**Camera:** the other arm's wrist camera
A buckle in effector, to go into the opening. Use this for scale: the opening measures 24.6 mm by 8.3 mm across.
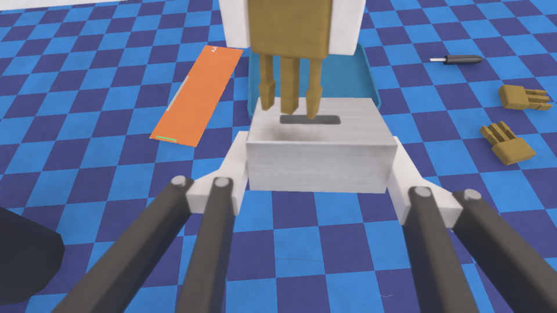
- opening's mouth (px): (309, 119)
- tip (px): (289, 110)
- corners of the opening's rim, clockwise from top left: (280, 114), (338, 115), (341, 124), (279, 123)
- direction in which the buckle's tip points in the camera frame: [0.02, 0.82, 0.57]
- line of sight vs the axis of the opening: 63°
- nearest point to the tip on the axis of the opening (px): (310, 107)
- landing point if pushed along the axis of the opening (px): (289, 122)
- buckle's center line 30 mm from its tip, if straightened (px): (290, 26)

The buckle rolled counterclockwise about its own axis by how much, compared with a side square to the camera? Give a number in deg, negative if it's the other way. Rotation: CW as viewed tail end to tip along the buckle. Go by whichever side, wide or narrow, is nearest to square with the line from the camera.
-22

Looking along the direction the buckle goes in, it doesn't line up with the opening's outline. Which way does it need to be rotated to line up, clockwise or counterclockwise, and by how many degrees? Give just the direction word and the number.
counterclockwise 21

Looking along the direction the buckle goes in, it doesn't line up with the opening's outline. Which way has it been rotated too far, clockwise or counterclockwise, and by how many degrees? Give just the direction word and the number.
clockwise 21

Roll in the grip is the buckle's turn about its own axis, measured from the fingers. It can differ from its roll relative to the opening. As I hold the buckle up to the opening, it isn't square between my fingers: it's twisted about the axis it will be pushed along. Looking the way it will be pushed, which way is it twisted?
Clockwise

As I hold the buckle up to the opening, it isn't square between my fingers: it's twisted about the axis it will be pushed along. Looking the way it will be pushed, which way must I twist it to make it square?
Counterclockwise
